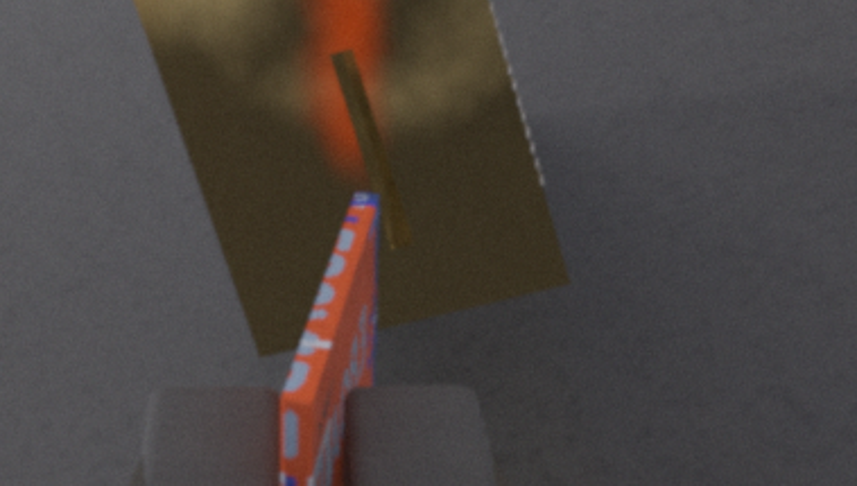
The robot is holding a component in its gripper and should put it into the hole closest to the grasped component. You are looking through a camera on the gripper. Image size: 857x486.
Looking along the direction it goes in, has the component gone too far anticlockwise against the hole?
No
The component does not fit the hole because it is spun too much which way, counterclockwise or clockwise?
clockwise
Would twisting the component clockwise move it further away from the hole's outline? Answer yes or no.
Yes
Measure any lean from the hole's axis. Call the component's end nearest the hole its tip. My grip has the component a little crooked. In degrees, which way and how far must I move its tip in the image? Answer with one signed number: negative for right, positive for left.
9°
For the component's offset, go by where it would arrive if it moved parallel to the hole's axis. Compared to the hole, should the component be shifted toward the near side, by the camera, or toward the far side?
Toward the near side, 3 mm.
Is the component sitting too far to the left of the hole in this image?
Yes
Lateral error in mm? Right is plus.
-1 mm
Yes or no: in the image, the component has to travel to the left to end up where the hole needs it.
No
